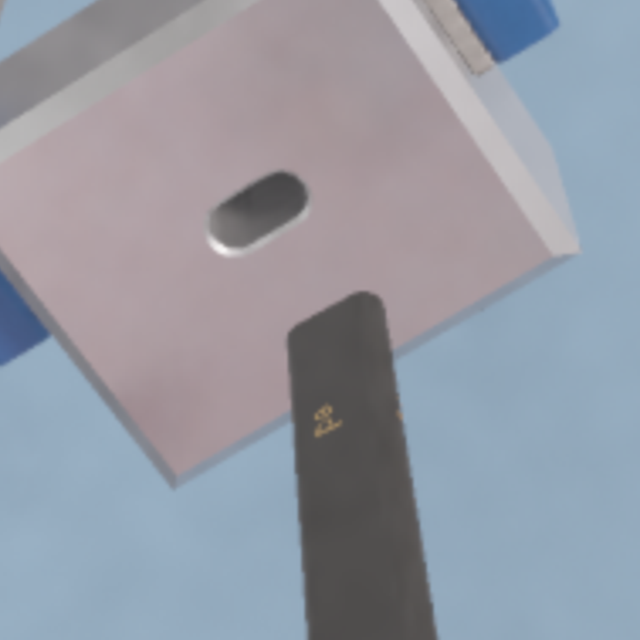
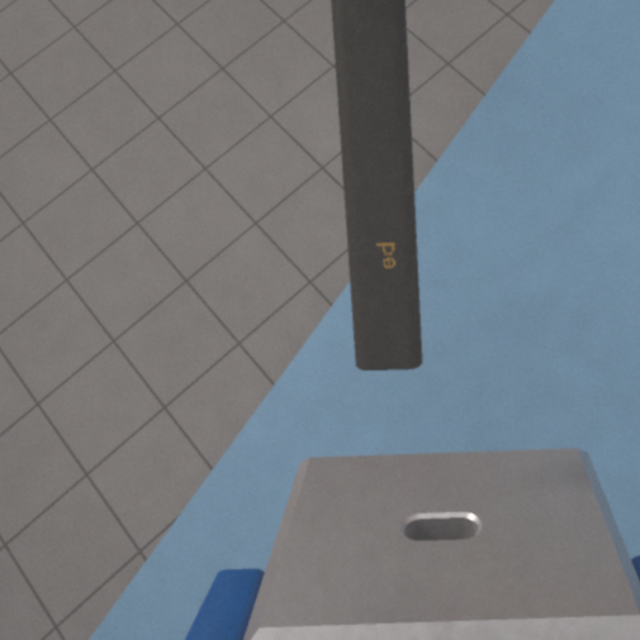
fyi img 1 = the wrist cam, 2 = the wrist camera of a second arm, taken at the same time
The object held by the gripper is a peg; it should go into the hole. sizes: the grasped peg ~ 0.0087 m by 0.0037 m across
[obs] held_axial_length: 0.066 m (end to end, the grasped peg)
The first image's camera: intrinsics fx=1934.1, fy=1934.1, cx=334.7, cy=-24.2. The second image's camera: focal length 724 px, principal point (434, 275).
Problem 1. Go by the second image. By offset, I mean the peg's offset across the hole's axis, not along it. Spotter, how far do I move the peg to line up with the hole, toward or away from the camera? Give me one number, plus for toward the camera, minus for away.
+3.9 mm
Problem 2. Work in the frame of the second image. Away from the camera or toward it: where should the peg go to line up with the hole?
Toward it
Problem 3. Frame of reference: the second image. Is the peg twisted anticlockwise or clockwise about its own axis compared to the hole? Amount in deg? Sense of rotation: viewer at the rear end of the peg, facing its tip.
clockwise, 2 degrees
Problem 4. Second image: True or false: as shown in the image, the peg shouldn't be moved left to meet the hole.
True
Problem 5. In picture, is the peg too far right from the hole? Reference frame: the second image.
No
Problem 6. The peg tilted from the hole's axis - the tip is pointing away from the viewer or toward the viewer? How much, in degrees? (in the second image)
toward, 5 degrees
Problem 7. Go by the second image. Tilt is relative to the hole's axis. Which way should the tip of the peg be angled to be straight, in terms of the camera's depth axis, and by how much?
Away from the camera, 5°
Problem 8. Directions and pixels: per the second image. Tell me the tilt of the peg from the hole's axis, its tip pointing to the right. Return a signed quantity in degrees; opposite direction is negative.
0
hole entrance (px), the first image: (257, 213)
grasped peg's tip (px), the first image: (335, 323)
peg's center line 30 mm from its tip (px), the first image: (362, 565)
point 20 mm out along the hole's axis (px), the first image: (250, 316)
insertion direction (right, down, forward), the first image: [-0.01, -0.30, 0.95]
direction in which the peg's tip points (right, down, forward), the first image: [-0.06, -0.37, 0.93]
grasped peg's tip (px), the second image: (389, 366)
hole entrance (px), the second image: (441, 526)
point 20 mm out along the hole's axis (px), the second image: (435, 389)
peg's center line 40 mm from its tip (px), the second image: (370, 43)
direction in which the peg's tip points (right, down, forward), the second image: [0.04, 0.98, 0.21]
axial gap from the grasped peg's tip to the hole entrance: 21.8 mm
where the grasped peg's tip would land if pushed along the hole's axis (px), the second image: (397, 511)
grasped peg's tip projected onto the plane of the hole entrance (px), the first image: (333, 211)
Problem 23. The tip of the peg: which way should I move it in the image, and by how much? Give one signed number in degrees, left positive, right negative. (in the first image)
-3°
